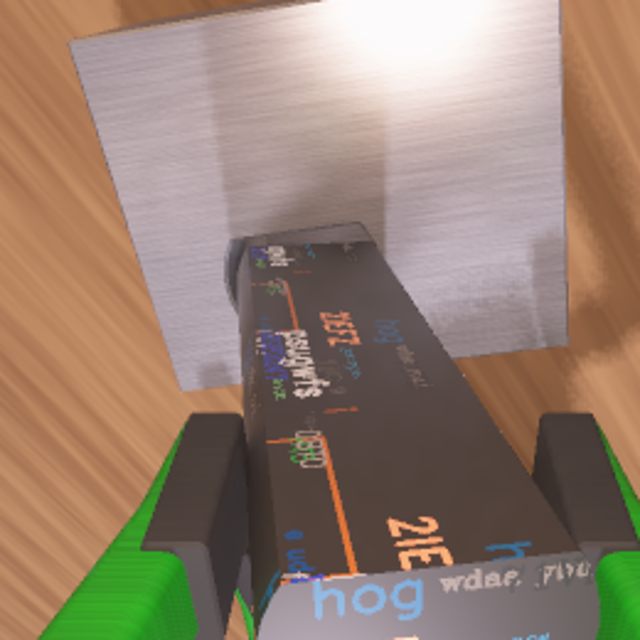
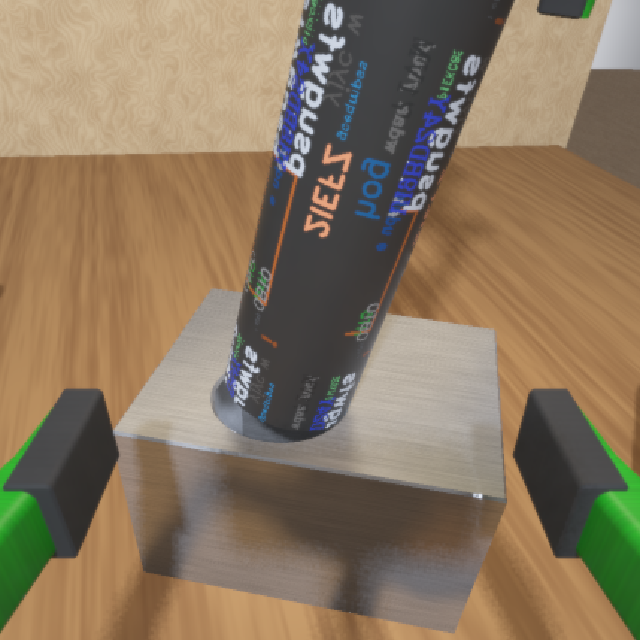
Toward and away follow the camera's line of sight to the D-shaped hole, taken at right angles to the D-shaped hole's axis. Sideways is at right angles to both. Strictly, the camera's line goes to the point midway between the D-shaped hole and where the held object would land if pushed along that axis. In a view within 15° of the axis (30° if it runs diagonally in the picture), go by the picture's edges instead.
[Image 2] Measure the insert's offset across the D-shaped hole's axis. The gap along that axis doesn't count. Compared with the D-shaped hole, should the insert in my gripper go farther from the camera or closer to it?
It should go farther from the camera.
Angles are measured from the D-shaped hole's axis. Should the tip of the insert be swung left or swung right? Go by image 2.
It should be swung right.
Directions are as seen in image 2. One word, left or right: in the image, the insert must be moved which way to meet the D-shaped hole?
left
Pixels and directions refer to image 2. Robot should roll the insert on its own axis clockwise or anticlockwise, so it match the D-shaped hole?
anticlockwise
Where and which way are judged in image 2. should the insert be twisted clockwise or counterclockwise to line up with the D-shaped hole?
counterclockwise
